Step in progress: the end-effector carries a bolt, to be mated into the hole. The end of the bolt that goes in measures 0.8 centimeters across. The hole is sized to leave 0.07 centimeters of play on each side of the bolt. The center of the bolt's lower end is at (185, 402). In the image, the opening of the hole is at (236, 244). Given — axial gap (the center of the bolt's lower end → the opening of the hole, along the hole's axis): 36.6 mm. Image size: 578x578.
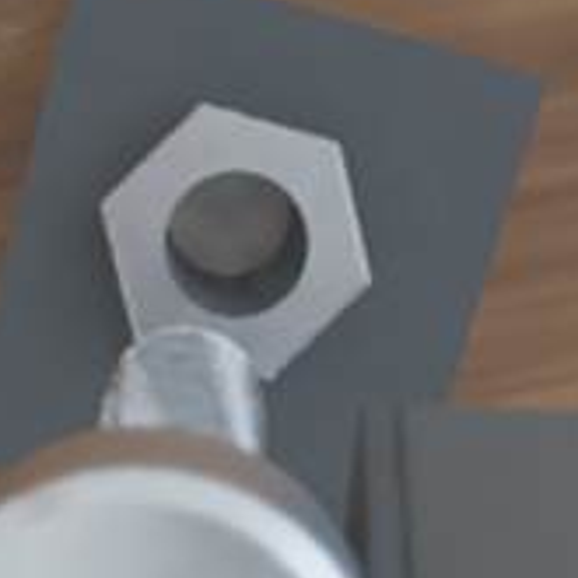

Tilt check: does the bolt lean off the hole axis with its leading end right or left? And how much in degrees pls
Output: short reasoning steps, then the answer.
Leading end at (185, 402)
30 mm back along its center line: (162, 548)
If it were straight, that would be at (186, 511)
The difference has a component of 24.5 px left
At about 25.71 px/mm, that's 24.5 / 25.71 = 1.0 mm
Its rear end leans asin(1.0 / 30) = 2° that way, so its leading end points right
So: right, 2°
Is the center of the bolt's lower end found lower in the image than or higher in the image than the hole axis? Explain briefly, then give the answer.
Leading end at (185, 402), hole at (236, 244)
Gap along the axis ≈ 36.6 mm
Pushed straight in, it lands at (184, 322)
Its miss has a component of 77.4 px toward the bottom of the picture
Scale that way ≈ 15.79 px/mm
Offset = 77.4 / 15.79 = 4.9 mm
So: lower
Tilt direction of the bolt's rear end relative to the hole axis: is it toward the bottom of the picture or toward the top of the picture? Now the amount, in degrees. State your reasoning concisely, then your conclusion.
Leading end at (185, 402)
30 mm back along its center line: (162, 548)
If it were straight, that would be at (186, 511)
The difference has a component of 37.2 px toward the bottom of the picture
At about 25.32 px/mm, that's 37.2 / 25.32 = 1.5 mm
Its rear end leans asin(1.5 / 30) = 3° that way, so its leading end points toward the top of the picture
So: down, 3°
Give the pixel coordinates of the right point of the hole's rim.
(309, 244)
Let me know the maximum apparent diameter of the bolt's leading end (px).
152 px
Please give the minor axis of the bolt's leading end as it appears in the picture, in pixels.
149 px
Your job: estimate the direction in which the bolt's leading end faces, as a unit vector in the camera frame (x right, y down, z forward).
[0.02, -0.31, 0.95]
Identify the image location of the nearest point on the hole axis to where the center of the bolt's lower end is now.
(252, 304)
